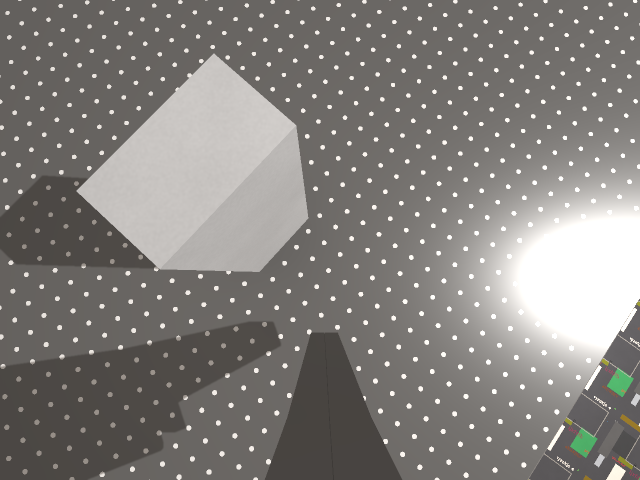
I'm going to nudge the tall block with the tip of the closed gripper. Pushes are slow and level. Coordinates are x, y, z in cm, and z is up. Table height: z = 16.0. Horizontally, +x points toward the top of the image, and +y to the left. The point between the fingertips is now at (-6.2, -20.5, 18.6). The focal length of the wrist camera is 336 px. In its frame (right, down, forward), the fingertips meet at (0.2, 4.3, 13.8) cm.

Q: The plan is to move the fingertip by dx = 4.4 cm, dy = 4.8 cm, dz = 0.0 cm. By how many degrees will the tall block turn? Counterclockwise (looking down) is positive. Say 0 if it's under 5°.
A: -51
